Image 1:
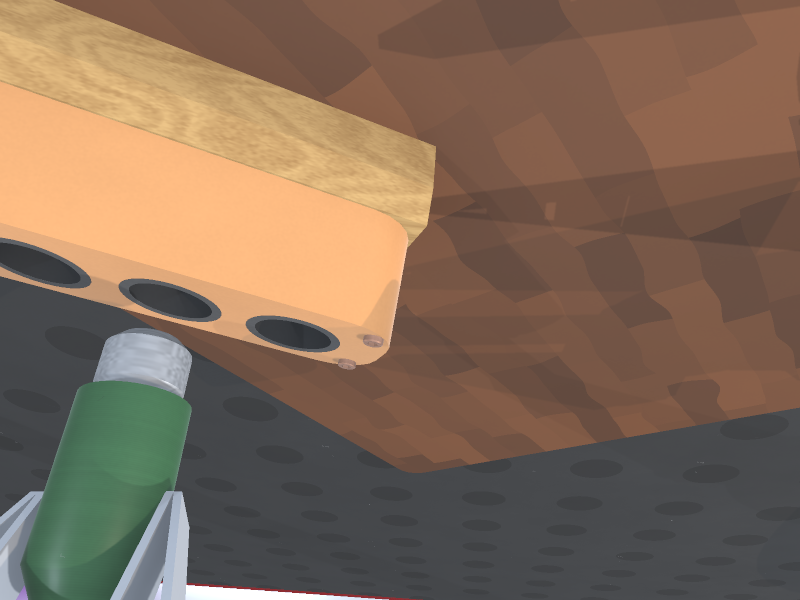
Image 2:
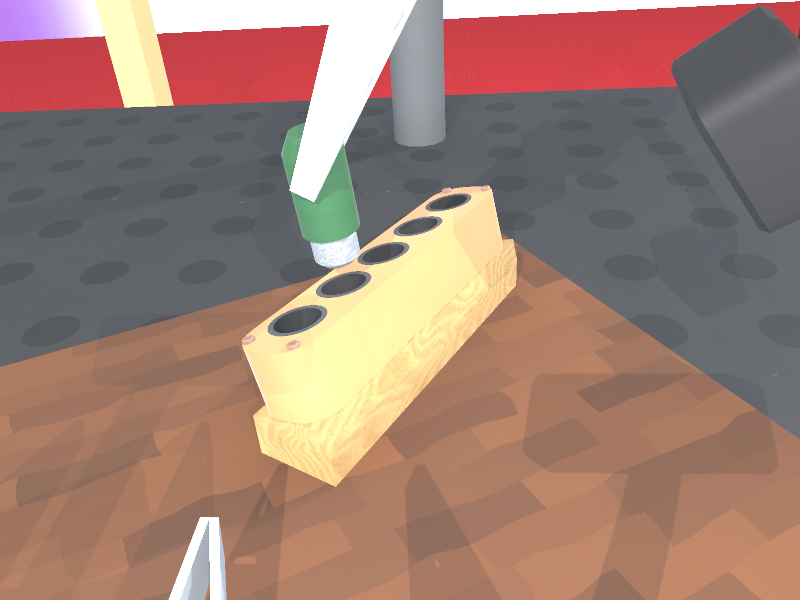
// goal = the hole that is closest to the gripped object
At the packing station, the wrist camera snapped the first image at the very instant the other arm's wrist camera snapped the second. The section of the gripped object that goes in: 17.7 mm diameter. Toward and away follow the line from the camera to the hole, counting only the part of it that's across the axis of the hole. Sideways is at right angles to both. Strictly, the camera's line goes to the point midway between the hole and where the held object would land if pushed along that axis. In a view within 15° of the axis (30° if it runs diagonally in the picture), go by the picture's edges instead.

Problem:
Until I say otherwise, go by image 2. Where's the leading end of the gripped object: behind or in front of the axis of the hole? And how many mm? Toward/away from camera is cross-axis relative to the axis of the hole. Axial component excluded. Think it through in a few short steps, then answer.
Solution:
Image 2: leading end at [338, 260], hole at [343, 284]
Image 1: leading end at [152, 341], hole at [171, 301]
Let g be the gap along the axis, d the offset away from image 2's camera, and s the offset to the right in image 2
s ≈ 1.0 mm
In image 2 it looks 9.4 mm out along the axis: 0.93 g + 0.37 d = 9.4
In image 1 it looks -0.9 mm across the axis (right is positive): -0.65 d - 0.76 s = -0.9
Solving: g = 10.0 mm, d = 0.2 mm
Answer: 0.2 mm behind

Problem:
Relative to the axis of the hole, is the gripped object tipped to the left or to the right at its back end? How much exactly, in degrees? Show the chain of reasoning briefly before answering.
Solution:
Leading end at [338, 260]
20 mm back along its center line: [327, 213]
If it were straight, that would be at [323, 211]
The difference has a component of 3.4 px to the right
At about 2.7 px/mm, that's 3.4 / 2.7 = 1.3 mm
Its back end leans asin(1.3 / 20) = 4° that way, so its leading end points to the left
Answer: 4° right

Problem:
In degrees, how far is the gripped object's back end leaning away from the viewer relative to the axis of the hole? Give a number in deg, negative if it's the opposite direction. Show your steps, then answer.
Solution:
Leading end at [338, 260]
20 mm back along its center line: [327, 213]
If it were straight, that would be at [323, 211]
The difference has a component of 2.5 px toward the viewer
At about 0.73 px/mm, that's 2.5 / 0.73 = 3.4 mm
Its back end leans asin(3.4 / 20) = 10° that way, so its leading end points away from the viewer
Answer: -10

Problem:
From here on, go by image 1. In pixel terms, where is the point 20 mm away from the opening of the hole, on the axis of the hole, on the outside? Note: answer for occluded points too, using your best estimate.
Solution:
[141, 387]

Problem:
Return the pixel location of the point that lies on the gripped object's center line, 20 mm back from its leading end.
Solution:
[128, 430]

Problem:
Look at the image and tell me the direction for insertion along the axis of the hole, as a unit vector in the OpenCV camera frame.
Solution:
[0.16, -0.90, 0.40]

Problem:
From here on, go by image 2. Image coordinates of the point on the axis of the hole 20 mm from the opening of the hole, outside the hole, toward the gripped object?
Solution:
[328, 237]

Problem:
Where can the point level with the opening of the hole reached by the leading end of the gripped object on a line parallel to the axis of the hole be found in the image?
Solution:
[346, 283]

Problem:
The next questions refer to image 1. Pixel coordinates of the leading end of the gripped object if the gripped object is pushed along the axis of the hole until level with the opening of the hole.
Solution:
[167, 299]
